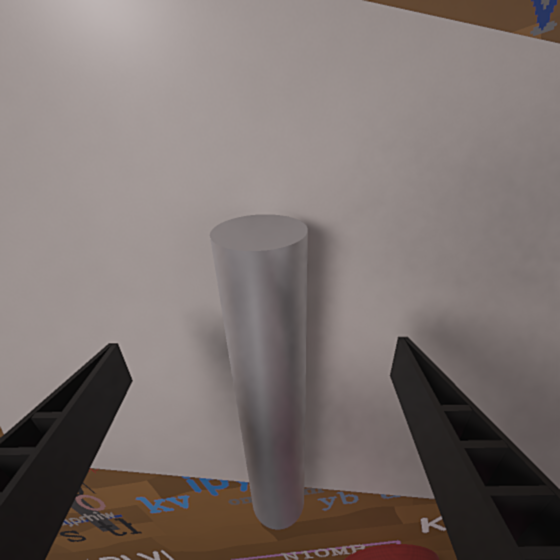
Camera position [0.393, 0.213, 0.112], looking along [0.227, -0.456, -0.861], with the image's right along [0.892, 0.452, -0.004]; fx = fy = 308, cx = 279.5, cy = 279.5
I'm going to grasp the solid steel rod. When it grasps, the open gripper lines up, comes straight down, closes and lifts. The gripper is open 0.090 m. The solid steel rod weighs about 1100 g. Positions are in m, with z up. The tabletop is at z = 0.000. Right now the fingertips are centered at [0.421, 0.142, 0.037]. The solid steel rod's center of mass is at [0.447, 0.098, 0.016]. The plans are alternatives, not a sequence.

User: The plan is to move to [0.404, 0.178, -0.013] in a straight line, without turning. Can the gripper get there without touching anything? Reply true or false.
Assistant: false

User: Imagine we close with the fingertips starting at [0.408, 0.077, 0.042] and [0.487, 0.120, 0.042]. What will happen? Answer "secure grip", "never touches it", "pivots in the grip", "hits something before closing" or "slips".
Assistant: never touches it
